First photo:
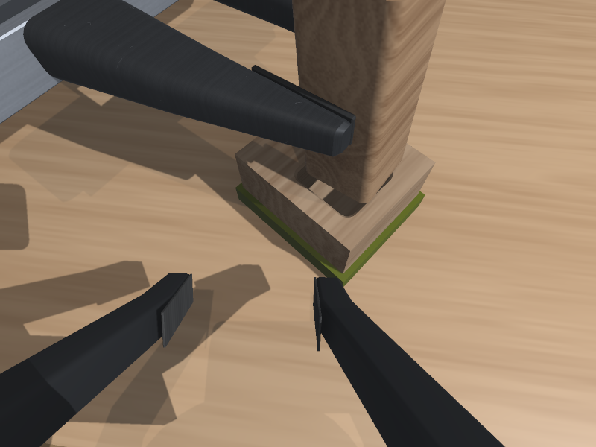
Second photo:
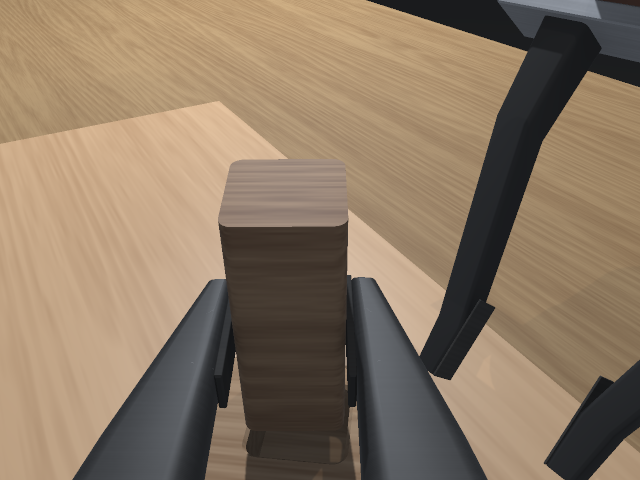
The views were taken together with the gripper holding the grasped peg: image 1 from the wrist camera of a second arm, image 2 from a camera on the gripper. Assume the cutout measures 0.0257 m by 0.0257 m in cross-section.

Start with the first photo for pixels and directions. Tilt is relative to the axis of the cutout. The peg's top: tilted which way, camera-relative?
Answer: Away from the camera.
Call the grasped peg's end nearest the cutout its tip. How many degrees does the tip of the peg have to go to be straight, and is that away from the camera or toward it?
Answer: 2°, away from the camera
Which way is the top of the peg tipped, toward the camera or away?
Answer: away
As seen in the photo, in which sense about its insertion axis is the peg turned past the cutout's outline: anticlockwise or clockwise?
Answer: anticlockwise
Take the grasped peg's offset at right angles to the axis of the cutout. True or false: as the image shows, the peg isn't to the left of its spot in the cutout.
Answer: True
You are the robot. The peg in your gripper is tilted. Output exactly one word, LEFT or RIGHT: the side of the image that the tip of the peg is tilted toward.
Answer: RIGHT
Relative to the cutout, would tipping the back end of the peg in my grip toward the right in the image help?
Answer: Yes
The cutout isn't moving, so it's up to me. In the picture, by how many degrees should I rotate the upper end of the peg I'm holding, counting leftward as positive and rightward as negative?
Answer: -4°
